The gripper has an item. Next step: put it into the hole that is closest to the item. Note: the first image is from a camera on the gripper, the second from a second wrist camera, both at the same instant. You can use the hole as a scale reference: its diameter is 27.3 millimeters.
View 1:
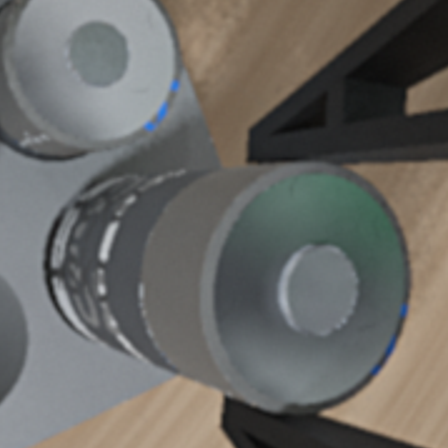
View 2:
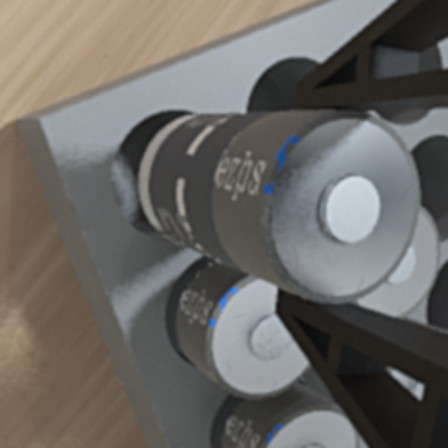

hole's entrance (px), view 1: (124, 261)
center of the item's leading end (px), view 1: (133, 262)
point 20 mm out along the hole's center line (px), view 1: (176, 269)
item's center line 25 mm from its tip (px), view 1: (207, 274)
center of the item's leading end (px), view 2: (201, 180)
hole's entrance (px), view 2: (175, 175)
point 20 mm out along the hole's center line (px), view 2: (215, 183)
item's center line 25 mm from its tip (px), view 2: (261, 192)
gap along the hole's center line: 8.9 mm
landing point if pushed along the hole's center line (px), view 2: (184, 177)
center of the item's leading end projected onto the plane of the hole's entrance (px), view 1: (112, 259)

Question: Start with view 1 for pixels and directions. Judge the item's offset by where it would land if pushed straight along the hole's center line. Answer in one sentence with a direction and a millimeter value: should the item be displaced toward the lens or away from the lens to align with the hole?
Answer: It should be displaced 2.1 mm away from the lens.

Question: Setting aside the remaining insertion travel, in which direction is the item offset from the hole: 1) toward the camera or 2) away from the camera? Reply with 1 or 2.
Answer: 1

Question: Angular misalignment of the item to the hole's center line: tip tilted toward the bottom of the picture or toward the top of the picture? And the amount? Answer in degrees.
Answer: 0°
